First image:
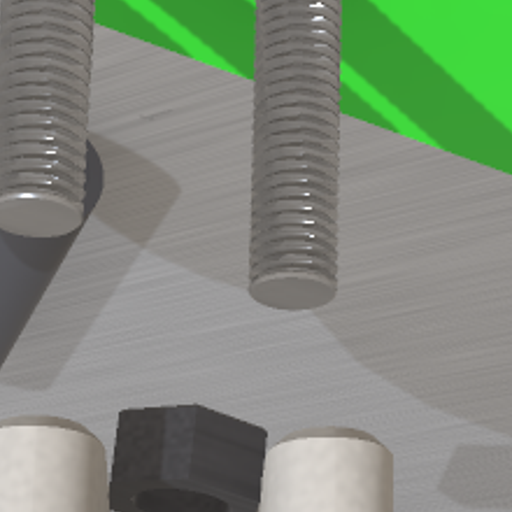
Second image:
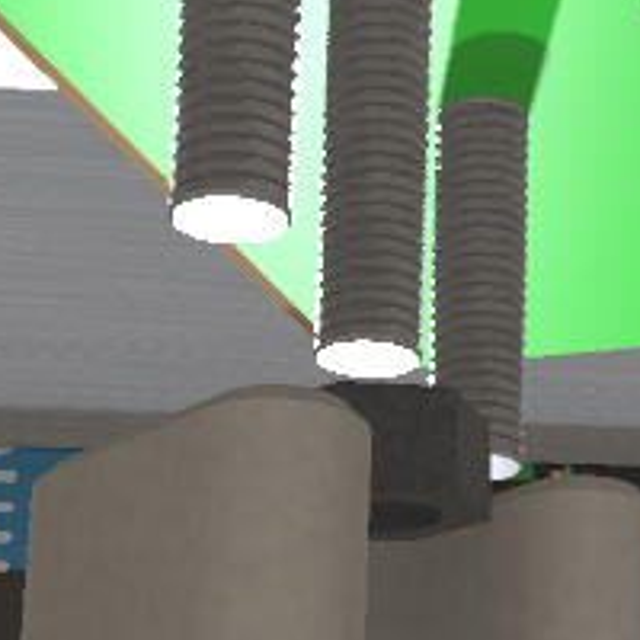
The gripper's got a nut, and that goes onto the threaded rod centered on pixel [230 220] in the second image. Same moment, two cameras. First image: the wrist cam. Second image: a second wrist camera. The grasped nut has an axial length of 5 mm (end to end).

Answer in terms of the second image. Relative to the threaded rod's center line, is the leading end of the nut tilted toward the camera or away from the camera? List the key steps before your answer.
Leading end at (373, 410)
10 mm back along its center line: (376, 621)
If it were straight, that would be at (366, 618)
The difference has a component of 3.9 px away from the camera
At about 5.63 px/mm, that's 3.9 / 5.63 = 0.7 mm
Its rear end leans asin(0.7 / 10) = 4° that way, so its leading end points toward the camera
Answer: Toward
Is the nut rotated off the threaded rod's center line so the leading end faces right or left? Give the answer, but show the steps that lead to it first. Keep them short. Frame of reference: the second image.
Leading end at (373, 410)
10 mm back along its center line: (376, 621)
If it were straight, that would be at (366, 618)
The difference has a component of 10.0 px right
At about 22.0 px/mm, that's 10.0 / 22.0 = 0.5 mm
Its rear end leans asin(0.5 / 10) = 3° that way, so its leading end points left
Answer: Left
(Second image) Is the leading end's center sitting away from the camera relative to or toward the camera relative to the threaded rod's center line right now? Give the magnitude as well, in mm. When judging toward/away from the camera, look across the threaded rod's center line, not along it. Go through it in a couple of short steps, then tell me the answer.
The second image: leading end at (373, 410), threaded rod at (230, 220)
The first image: leading end at (190, 432), threaded rod at (292, 294)
Let g be the gap along the axis, d the offset away from the second image's camera, and s the offset to the right in the second image
s ≈ 7.1 mm
In the second image it looks 8.3 mm out along the axis: 0.92 g + 0.4 d - 0.01 s = 8.3
In the first image it looks 9.1 mm out along the axis: 0.92 g - 0.33 d + 0.21 s = 9.1
Solving: g = 8.6 mm, d = 1.0 mm
Answer: 1.0 mm away
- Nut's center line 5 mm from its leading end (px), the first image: (182, 504)
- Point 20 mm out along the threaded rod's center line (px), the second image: (208, 635)
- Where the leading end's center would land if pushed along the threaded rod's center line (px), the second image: (379, 237)
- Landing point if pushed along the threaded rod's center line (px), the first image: (195, 310)
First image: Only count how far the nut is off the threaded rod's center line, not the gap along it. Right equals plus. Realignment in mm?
6.4 mm
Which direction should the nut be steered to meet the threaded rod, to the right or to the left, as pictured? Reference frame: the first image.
It should be steered to the right.
